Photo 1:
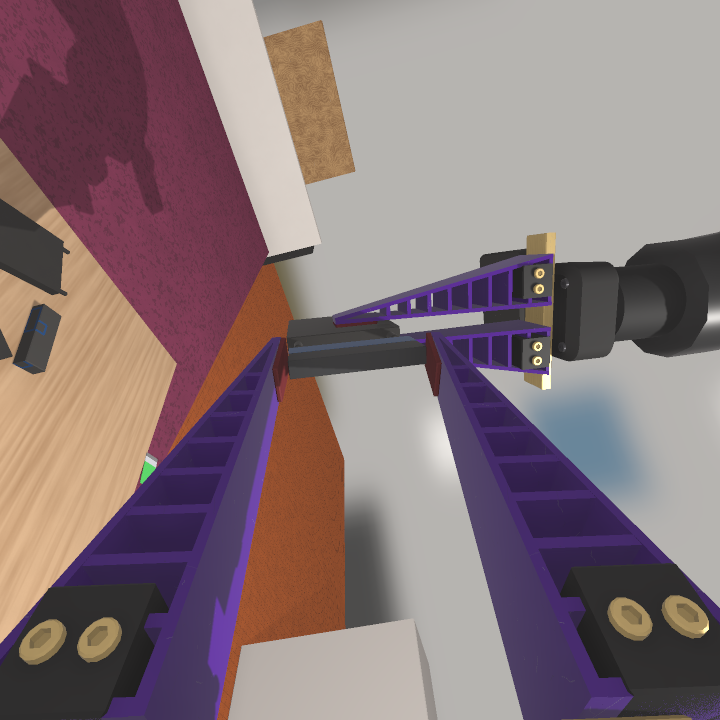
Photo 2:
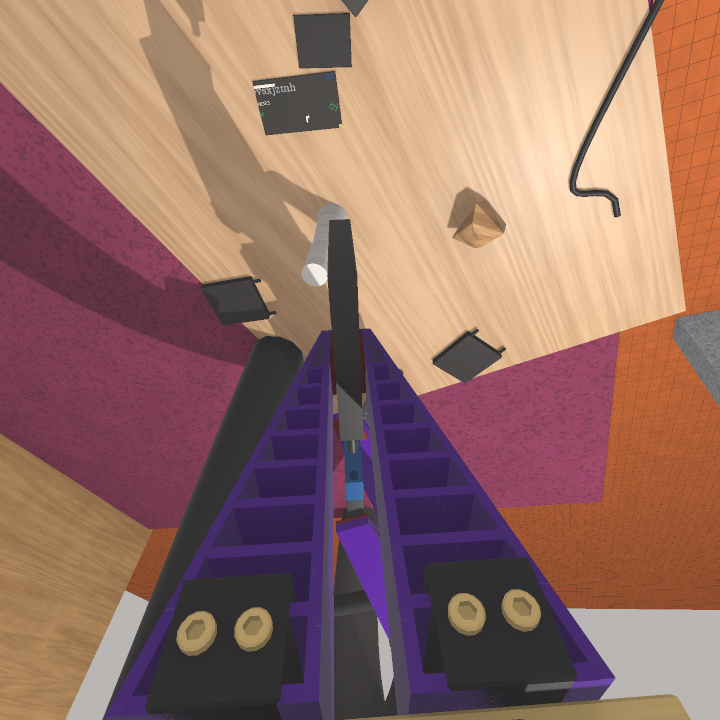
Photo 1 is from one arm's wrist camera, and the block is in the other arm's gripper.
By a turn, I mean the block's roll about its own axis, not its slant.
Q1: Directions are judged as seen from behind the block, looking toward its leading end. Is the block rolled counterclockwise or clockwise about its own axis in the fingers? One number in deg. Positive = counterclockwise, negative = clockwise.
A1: 0
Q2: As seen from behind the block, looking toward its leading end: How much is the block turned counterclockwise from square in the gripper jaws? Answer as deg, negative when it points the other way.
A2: 0
